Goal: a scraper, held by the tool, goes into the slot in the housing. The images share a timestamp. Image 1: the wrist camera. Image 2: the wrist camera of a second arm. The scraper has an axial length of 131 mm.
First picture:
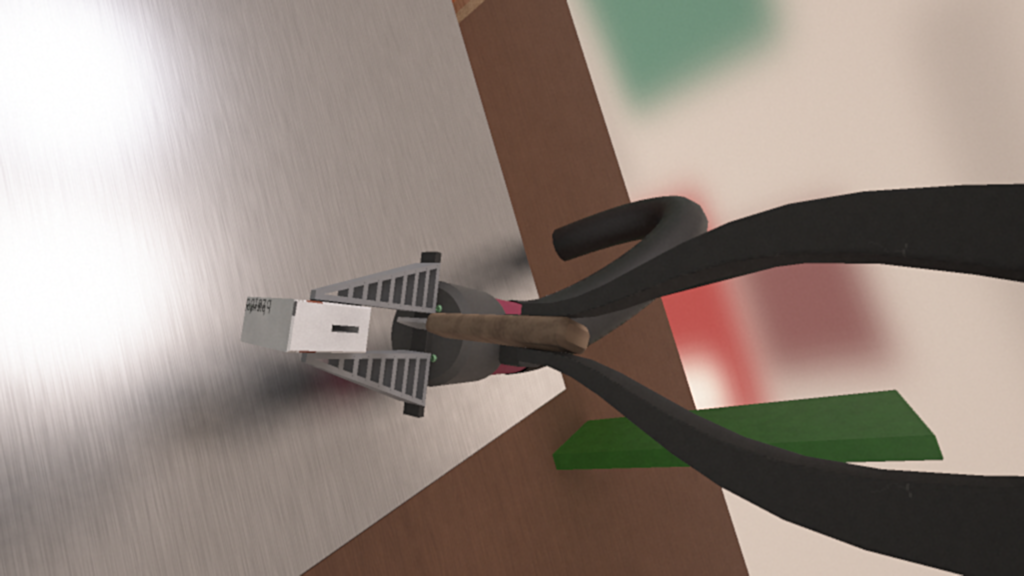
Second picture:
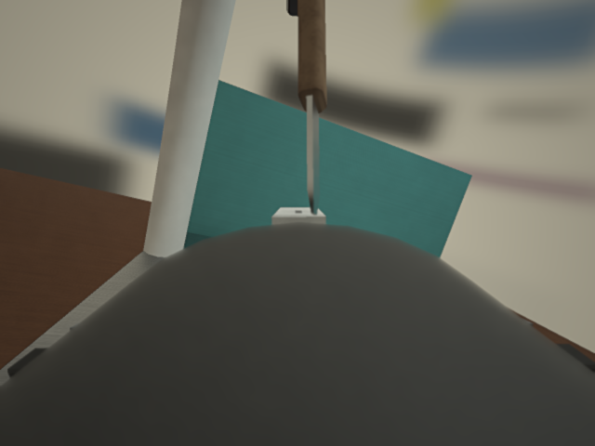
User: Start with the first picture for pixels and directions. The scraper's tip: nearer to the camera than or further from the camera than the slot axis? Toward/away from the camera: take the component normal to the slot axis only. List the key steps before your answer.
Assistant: The first picture: tip at (402, 322), slot at (345, 329)
The second picture: tip at (314, 214), slot at (298, 211)
Let g be the gap along the axis, d the offset away from the first picture's camera, and s the offset downward in the first picture
s ≈ -6.7 mm
In the first picture it looks 28.7 mm out along the axis: 0.5 g + 0.86 d + 0.03 s = 28.7
In the second picture it looks -1.0 mm out along the axis: 1.0 g - 0.1 d = -1.0
Solving: g = 2.2 mm, d = 32.3 mm
=> Further

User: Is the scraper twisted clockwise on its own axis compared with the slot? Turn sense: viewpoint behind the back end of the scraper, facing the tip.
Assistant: Yes

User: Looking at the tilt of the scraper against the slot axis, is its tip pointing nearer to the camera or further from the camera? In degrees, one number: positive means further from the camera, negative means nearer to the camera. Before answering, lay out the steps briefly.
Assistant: Tip at (402, 322)
50 mm back along its center line: (446, 326)
If it were straight, that would be at (465, 328)
The difference has a component of 17.1 px nearer to the camera
At about 1.49 px/mm, that's 17.1 / 1.49 = 11.5 mm
Its back end leans asin(11.5 / 50) = 13° that way, so its tip points further from the camera
=> 13

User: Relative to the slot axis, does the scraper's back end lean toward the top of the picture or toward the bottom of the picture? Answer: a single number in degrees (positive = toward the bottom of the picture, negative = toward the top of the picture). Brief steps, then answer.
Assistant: Tip at (402, 322)
50 mm back along its center line: (446, 326)
If it were straight, that would be at (465, 328)
The difference has a component of 0.1 px toward the top of the picture
At about 2.09 px/mm, that's 0.1 / 2.09 = 0.0 mm
Its back end leans asin(0.0 / 50) = 0° that way
=> 0

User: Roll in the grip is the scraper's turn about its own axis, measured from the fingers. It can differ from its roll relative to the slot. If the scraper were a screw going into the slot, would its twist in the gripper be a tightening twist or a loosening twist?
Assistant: It would be a tightening twist of 15 degrees.

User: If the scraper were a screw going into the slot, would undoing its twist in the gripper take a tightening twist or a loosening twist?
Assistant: It would take a loosening twist of 15 degrees.
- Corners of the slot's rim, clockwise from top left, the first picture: (332, 324), (359, 326), (358, 333), (331, 331)
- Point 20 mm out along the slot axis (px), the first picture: (368, 332)
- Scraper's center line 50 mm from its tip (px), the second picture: (312, 85)
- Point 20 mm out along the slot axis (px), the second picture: (297, 171)
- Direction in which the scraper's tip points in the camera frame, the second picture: [0.00, 1.00, -0.08]
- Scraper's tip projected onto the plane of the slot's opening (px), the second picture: (314, 220)
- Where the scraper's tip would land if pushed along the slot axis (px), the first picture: (399, 322)

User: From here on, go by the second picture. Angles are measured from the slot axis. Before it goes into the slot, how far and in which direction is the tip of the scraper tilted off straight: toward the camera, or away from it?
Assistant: 13° toward the camera

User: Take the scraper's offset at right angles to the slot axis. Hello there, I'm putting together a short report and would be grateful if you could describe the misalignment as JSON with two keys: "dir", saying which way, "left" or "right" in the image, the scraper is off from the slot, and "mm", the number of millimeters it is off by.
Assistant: {"dir": "right", "mm": 6.6}

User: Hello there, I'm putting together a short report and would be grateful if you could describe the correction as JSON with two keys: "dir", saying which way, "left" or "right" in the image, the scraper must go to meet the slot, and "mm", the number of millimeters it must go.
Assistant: {"dir": "left", "mm": 6.6}
